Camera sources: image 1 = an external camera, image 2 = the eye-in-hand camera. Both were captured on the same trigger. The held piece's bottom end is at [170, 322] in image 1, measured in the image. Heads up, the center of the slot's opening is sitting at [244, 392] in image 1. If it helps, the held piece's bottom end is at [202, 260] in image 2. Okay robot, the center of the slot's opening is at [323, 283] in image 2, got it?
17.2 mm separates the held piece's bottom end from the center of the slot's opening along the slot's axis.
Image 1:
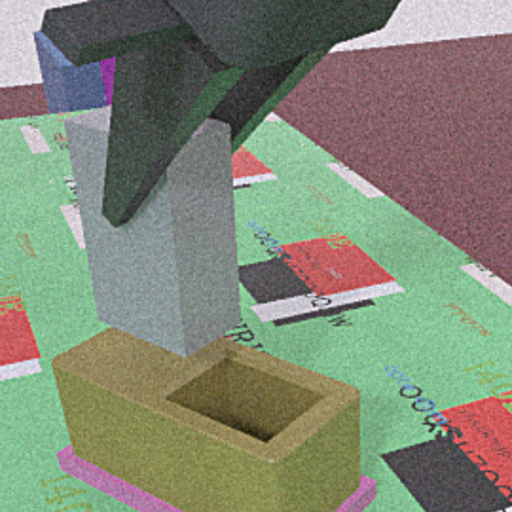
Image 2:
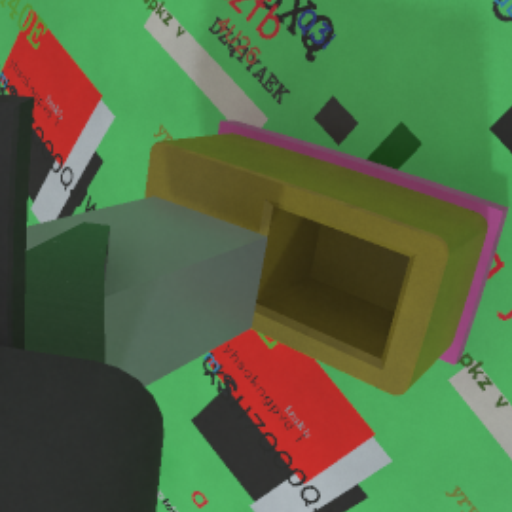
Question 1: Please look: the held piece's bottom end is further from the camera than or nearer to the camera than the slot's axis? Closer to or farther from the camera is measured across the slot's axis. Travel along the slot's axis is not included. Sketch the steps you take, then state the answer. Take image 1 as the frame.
Image 1: leading end at [170, 322], slot at [244, 392]
Image 2: leading end at [202, 260], slot at [323, 283]
Let g be the gap along the axis, d the offset away from image 1's camera, and s the offset to the right in image 1
s ≈ -22.3 mm
In image 1 it looks 26.2 mm out along the axis: 0.83 g + 0.55 d + 0.03 s = 26.2
In image 2 it looks -21.9 mm across the axis (down is positive): -1.0 d - 0.02 s = -21.9
Solving: g = 17.6 mm, d = 22.3 mm
Answer: Further

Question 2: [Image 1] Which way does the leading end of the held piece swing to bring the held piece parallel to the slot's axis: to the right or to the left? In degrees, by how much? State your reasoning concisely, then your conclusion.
Leading end at [170, 322]
30 mm back along its center line: [160, 242]
If it were straight, that would be at [158, 241]
The difference has a component of 2.4 px to the right
At about 3.14 px/mm, that's 2.4 / 3.14 = 0.8 mm
Its back end leans asin(0.8 / 30) = 2° that way, so its leading end points to the left
Answer: Right, 2°

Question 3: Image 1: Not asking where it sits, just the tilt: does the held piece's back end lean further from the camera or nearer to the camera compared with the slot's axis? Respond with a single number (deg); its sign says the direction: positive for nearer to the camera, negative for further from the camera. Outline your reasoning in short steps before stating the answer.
If it were straight, the held piece would be seen about 62° from end-on
It's seen about 60° from end-on
Its back end leans 62 - 60 = 2° nearer to the camera, so its leading end points further from the camera
Answer: 2

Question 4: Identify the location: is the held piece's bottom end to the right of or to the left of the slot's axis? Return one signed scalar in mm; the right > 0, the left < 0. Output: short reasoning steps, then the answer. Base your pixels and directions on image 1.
Leading end at [170, 322], slot at [244, 392]
Gap along the axis ≈ 17.2 mm
Pushed straight in, it lands at [176, 364]
Its miss has a component of 64.5 px to the left
Scale that way ≈ 2.9 px/mm
Offset = 64.5 / 2.9 = 22.2 mm
Answer: -22.2
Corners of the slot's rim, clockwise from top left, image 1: [162, 393], [225, 352], [325, 391], [265, 438]
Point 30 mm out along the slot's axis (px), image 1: [237, 314]
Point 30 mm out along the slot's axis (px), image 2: [267, 311]
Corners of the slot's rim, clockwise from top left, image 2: [269, 207], [407, 258], [378, 361], [251, 304]
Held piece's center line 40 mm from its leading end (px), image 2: [105, 296]
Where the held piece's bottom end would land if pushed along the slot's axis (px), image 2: [236, 248]

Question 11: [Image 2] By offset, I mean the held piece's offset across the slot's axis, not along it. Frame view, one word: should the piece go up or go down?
down
